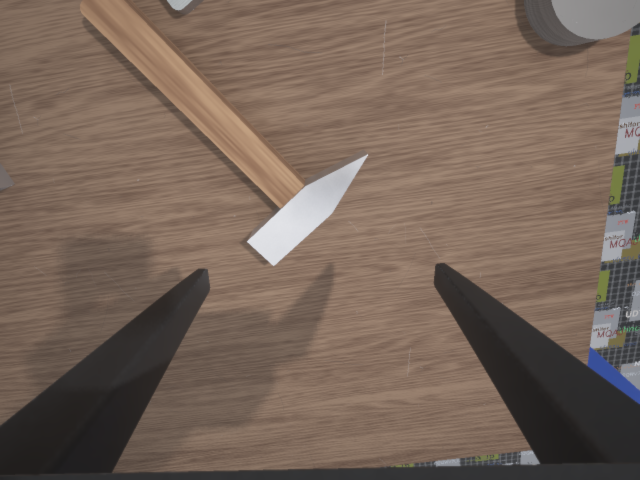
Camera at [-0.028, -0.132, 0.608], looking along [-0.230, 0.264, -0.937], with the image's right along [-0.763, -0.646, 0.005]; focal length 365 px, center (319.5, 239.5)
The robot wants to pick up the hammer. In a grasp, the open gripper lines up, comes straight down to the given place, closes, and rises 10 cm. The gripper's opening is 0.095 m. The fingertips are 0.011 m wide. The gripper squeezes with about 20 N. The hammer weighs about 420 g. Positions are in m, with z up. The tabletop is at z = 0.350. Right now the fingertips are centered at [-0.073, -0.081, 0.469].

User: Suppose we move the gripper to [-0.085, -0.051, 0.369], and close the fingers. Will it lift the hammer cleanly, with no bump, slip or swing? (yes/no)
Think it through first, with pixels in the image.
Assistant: Open fingertips: [238, 255] and [373, 252]
Their height above the table: 0.019 m
Way in: clear.
The fingers overlap it by 0.006 m from their tips.
They meet a corner or a slope.
That's too steep for friction to hold.
Answer: no

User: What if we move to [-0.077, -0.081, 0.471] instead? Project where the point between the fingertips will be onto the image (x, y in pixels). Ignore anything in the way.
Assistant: [330, 284]

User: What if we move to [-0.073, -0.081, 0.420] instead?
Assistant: [320, 236]
